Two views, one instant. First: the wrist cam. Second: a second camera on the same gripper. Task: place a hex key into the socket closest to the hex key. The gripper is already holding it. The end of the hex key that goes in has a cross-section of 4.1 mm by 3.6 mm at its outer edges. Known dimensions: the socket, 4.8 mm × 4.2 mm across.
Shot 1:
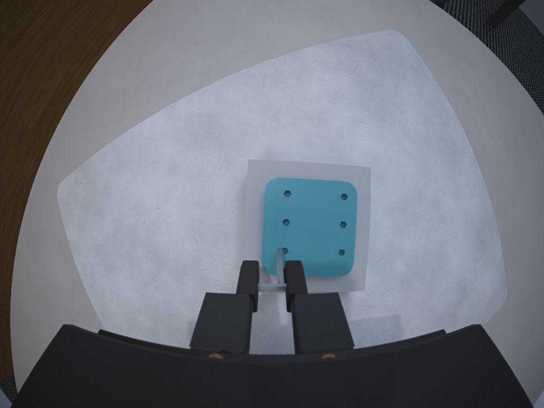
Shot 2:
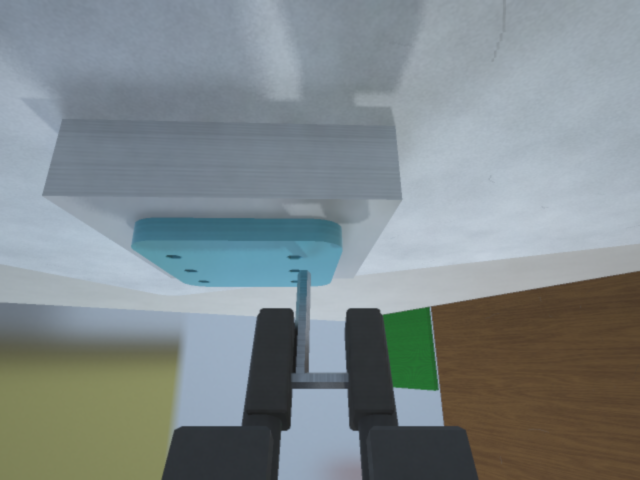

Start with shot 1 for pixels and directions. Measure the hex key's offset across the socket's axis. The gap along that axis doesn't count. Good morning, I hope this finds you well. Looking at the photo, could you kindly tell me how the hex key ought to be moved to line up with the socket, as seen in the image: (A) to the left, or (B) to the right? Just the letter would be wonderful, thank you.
B
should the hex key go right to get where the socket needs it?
yes
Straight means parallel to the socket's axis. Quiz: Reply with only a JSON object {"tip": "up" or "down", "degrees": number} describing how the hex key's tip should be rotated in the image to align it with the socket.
{"tip": "down", "degrees": 25}
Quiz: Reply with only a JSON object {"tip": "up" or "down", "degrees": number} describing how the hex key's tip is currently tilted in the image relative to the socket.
{"tip": "up", "degrees": 25}
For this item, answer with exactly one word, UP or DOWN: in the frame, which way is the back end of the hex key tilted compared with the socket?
DOWN
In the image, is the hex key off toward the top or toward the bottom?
Top
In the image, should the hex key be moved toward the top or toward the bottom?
Bottom
